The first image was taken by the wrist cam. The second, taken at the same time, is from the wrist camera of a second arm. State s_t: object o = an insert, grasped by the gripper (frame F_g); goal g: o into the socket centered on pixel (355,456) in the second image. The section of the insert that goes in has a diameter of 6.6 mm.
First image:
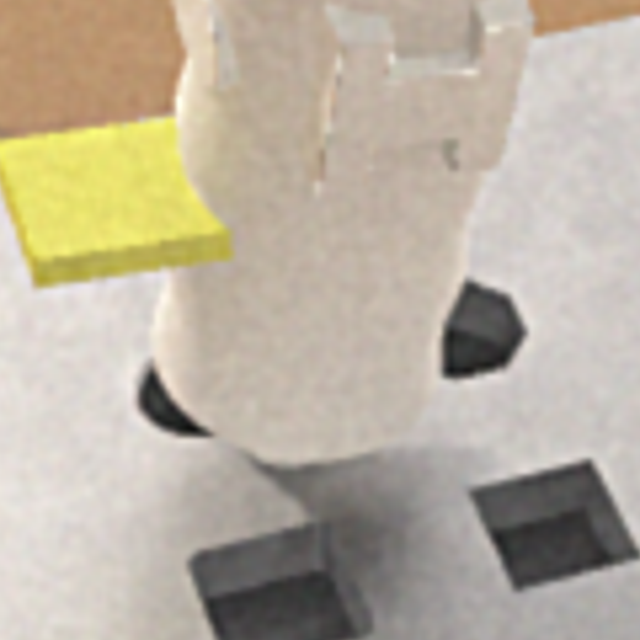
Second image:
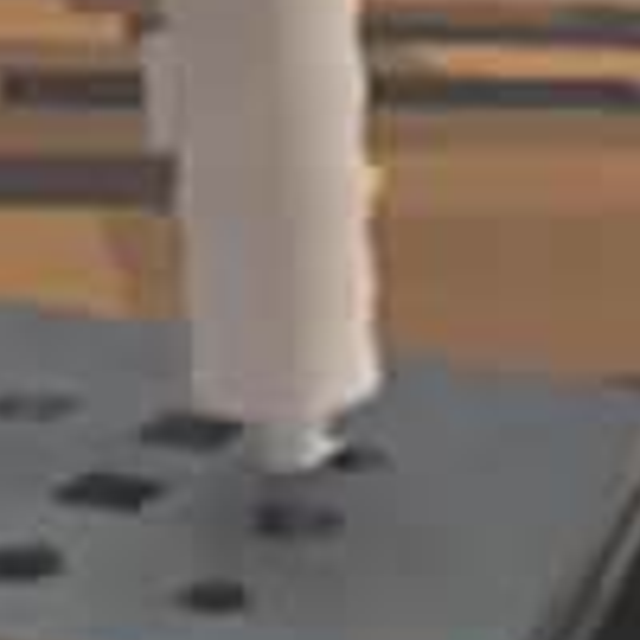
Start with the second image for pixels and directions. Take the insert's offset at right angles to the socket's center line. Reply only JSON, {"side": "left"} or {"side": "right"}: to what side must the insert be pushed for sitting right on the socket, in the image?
{"side": "right"}
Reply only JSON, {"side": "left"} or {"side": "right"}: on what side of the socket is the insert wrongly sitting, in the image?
{"side": "left"}
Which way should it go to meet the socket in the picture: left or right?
Right
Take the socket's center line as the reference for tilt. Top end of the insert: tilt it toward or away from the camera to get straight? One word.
away
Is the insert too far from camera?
No
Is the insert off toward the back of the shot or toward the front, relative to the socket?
Toward the front
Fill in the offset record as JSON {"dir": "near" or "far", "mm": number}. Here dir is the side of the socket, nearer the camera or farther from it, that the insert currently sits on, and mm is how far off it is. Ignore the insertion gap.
{"dir": "near", "mm": 2}
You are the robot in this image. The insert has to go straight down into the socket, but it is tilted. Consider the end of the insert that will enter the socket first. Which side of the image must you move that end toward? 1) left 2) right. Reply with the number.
1
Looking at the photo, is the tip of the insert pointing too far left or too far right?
It's pointing too far right.
